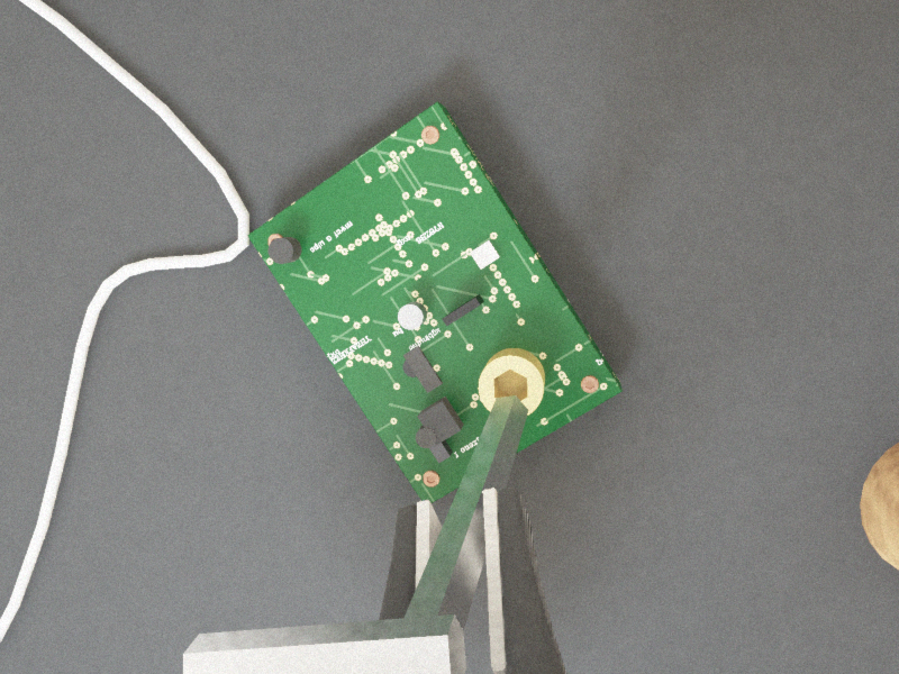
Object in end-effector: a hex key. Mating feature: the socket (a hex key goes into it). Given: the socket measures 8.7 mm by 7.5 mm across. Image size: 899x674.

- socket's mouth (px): [510, 387]
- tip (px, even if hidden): [509, 412]
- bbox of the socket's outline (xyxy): [493, 370, 527, 405]
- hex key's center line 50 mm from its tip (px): [469, 522]
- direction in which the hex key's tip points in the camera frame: [0.19, -0.27, 0.94]
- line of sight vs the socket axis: 12.5°
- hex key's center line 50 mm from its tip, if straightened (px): [485, 488]
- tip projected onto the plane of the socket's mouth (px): [514, 395]

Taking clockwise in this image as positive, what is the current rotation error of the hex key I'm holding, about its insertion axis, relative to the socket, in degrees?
+22.5°

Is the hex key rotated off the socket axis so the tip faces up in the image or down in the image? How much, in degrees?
up, 6.5°

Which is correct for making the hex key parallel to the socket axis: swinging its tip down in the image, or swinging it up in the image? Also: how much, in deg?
down, 6.5°

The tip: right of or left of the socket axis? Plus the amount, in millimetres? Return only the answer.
right, 0.9 mm

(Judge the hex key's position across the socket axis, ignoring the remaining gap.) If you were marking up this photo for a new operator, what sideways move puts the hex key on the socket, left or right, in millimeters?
Left, 0.9 mm

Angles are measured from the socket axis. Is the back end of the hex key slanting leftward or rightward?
It slants leftward.

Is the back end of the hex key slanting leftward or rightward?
It slants leftward.

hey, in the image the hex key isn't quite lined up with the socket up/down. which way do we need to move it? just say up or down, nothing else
up

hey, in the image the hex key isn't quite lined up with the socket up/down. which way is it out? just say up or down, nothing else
down
